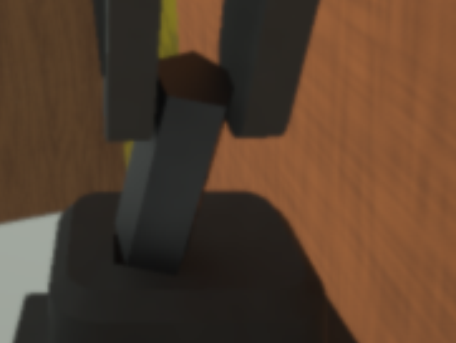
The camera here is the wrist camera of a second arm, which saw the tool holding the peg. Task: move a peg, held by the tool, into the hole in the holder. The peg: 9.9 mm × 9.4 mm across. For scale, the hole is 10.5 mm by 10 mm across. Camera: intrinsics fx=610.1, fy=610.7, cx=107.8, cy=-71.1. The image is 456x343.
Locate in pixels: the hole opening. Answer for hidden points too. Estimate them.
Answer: (147, 248)
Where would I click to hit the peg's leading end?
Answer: (152, 241)
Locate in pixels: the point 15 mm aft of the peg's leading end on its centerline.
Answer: (176, 150)
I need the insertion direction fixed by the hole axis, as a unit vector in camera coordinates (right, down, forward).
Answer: [0.01, 1.00, 0.05]
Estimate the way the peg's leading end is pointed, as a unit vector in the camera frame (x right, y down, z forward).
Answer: [-0.16, 0.90, 0.40]
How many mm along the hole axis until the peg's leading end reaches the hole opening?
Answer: 2.1 mm
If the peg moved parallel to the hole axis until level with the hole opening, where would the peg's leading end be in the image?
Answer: (152, 257)
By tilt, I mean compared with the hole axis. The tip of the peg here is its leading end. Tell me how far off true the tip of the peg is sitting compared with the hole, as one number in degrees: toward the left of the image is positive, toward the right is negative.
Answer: 11°
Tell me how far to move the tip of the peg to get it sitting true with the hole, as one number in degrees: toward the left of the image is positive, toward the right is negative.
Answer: -11°
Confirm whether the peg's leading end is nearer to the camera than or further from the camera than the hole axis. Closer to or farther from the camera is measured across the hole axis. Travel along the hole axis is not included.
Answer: Nearer
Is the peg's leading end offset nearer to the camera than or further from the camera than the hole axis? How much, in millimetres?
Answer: 2.0 mm nearer
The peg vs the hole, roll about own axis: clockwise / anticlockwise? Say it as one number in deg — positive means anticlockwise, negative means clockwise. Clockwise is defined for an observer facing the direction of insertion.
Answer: 13
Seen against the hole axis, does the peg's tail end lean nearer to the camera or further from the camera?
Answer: Nearer
